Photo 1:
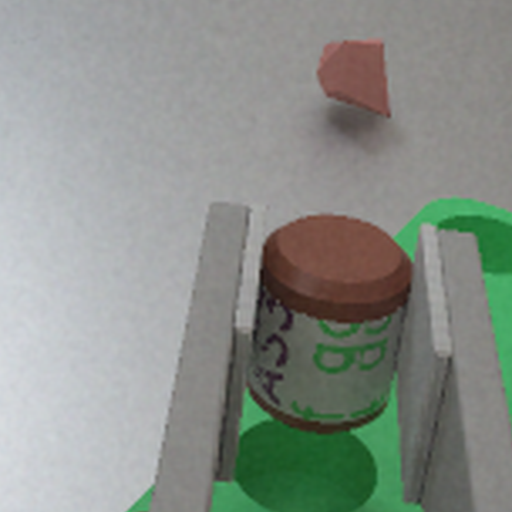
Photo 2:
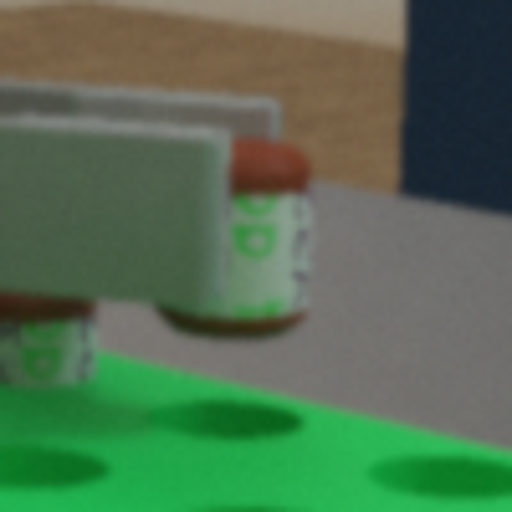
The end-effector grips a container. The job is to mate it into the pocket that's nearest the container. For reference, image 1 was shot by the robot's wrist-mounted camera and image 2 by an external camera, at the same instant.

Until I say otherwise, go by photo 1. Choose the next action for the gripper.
It's lined up and straight, so guide it straight in.

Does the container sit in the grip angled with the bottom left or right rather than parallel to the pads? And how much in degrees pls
0 degrees
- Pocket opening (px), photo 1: (304, 465)
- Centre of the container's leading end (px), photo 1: (316, 394)
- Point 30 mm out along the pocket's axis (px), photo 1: (331, 300)
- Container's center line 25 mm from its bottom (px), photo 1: (339, 250)
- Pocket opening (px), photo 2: (225, 419)
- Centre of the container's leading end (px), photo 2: (229, 326)
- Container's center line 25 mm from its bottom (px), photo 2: (235, 151)
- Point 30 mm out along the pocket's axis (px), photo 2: (232, 210)
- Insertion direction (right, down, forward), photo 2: [-0.01, 0.98, 0.19]
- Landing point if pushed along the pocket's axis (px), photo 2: (226, 419)
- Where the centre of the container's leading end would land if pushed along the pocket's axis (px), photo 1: (304, 464)
